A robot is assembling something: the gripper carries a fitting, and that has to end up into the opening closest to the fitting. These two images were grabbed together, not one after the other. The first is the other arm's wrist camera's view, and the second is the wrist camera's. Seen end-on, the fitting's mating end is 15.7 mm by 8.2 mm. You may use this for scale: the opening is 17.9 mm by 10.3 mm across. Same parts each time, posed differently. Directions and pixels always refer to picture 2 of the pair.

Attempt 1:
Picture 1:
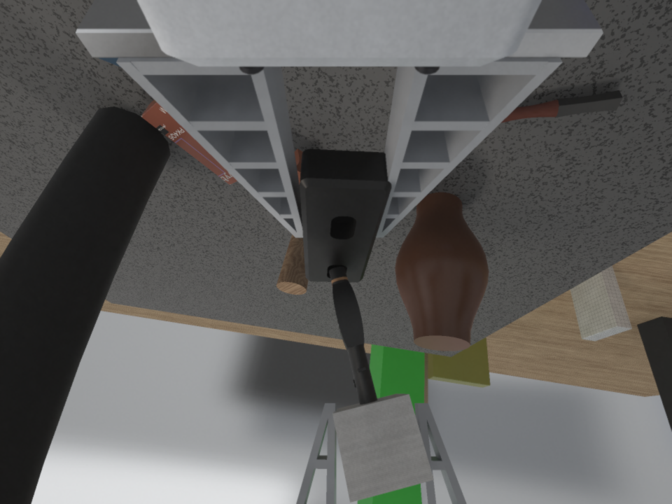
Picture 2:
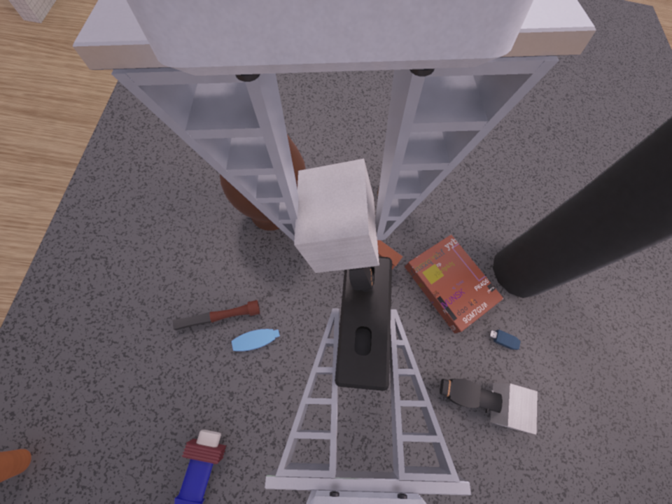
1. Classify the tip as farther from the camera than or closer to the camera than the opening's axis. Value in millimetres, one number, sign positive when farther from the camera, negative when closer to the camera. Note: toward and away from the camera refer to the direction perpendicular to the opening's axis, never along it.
-5
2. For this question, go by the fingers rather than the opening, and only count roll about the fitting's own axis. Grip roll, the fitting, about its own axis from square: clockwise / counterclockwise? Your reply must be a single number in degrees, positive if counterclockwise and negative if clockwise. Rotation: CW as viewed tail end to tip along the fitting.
-0.6
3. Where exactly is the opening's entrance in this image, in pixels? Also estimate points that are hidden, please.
(366, 275)

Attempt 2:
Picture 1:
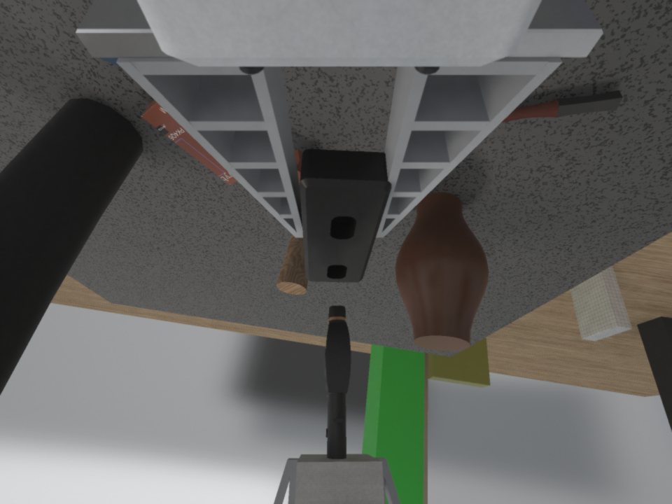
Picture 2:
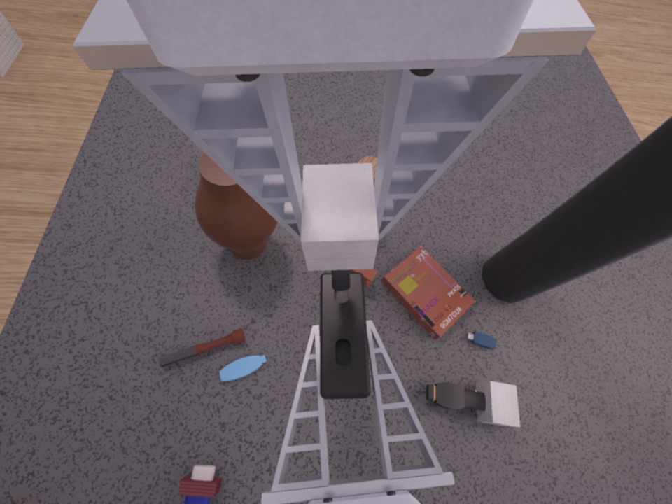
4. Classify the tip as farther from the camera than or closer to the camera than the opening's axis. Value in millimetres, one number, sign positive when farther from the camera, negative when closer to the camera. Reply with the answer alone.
0
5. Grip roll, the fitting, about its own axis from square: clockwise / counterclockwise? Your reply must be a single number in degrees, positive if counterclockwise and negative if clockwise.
0.0
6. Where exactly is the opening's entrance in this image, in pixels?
(341, 291)
